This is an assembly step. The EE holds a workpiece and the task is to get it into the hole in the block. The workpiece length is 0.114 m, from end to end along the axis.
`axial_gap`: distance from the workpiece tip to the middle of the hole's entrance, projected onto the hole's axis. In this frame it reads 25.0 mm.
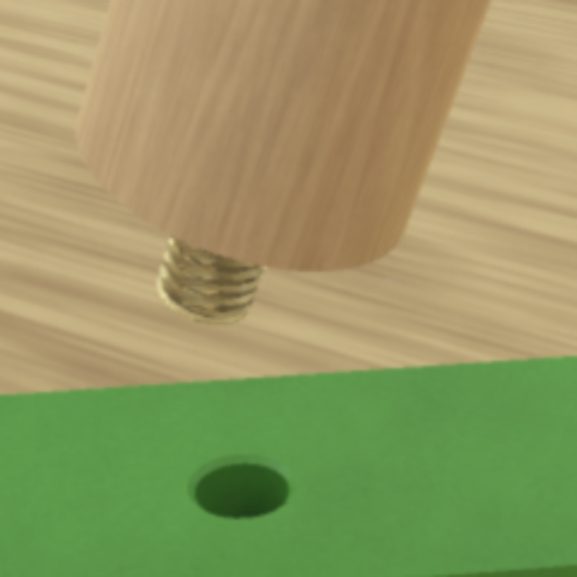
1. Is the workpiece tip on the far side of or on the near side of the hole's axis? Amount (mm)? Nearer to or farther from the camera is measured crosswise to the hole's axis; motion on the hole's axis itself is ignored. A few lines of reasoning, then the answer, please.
Tip at (202, 297), hole at (241, 485)
Gap along the axis ≈ 25.0 mm
Pushed straight in, it lands at (215, 498)
Its miss has a component of 10.9 px to the near side
Scale that way ≈ 5.47 px/mm
Offset = 10.9 / 5.47 = 2.0 mm
Answer: Near side, 2.0 mm
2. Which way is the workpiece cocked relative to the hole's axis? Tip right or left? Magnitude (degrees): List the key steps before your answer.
Tip at (202, 297)
20 mm back along its center line: (259, 125)
If it were straight, that would be at (191, 110)
The difference has a component of 66.9 px right
At about 10.79 px/mm, that's 66.9 / 10.79 = 6.2 mm
Its rear end leans asin(6.2 / 20) = 18° that way, so its tip points left
Answer: Left, 18 deg
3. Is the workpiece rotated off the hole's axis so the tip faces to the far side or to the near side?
Far side
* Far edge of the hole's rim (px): (239, 458)
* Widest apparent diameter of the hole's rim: 95 px
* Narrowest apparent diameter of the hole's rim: 56 px
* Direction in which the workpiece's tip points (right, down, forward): [-0.31, 0.76, 0.57]
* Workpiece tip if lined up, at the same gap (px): (232, 285)
